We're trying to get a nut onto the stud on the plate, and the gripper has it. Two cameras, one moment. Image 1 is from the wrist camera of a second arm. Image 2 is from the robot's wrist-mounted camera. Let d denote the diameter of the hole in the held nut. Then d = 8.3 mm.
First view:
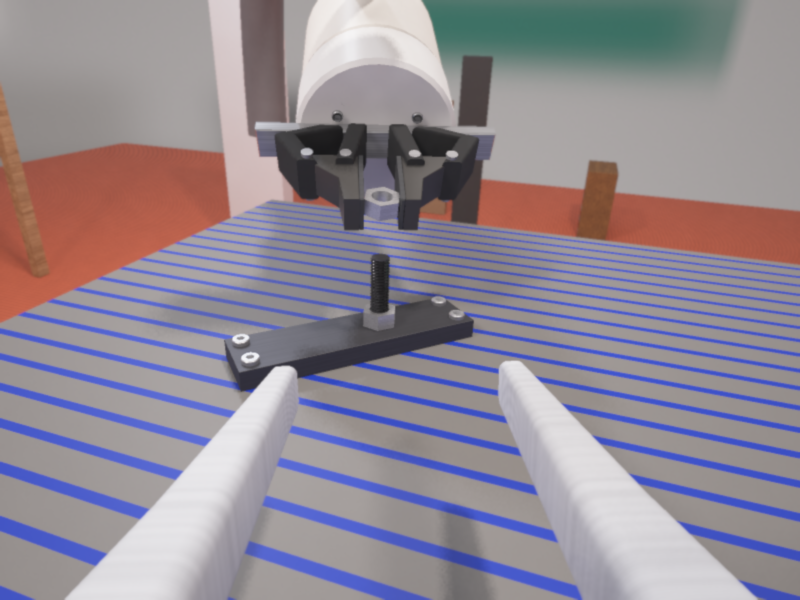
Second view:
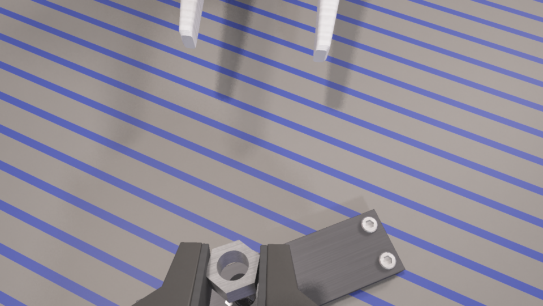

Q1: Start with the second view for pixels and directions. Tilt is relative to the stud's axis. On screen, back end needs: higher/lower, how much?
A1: Lower, 15°
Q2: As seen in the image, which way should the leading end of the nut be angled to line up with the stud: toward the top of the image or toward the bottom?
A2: top
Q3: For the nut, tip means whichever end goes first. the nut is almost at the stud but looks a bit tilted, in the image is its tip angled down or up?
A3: its tip is angled down.
